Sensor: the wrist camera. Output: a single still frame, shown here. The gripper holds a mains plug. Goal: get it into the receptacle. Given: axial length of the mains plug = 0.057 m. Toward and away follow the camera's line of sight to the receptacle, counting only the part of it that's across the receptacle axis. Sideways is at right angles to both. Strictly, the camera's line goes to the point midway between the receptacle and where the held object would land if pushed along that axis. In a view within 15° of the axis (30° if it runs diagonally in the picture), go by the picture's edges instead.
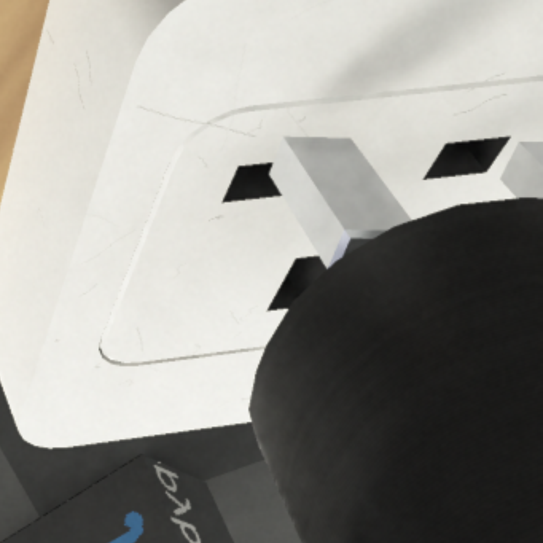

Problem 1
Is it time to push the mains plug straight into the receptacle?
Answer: No. Swing the mains plug's tail end 15° away from the camera, pivoting on its leading end. Shift the mains plug 4 mm left and 4 mm away from the camera. Then slide it straight in.
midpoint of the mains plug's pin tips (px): [385, 240]
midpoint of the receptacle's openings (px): [327, 236]
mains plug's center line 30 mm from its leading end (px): [535, 454]
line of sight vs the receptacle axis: 57°
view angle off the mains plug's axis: 43°
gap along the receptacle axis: 7 mm
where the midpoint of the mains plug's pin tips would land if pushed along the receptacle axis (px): [353, 193]
